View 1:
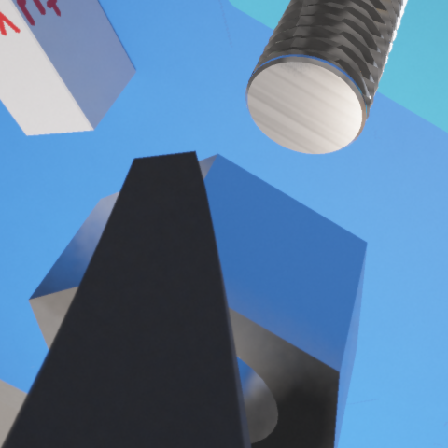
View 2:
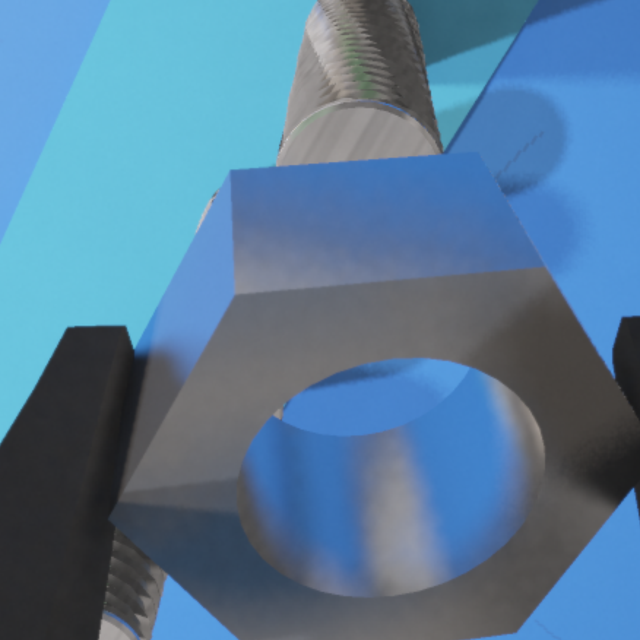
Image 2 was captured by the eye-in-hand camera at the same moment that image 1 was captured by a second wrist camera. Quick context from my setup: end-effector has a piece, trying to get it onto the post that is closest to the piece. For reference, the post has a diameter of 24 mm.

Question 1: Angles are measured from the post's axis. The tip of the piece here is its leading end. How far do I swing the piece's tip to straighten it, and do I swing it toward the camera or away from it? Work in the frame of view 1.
9°, toward the camera
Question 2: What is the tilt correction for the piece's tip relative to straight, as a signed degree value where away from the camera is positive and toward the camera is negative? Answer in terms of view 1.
-9°
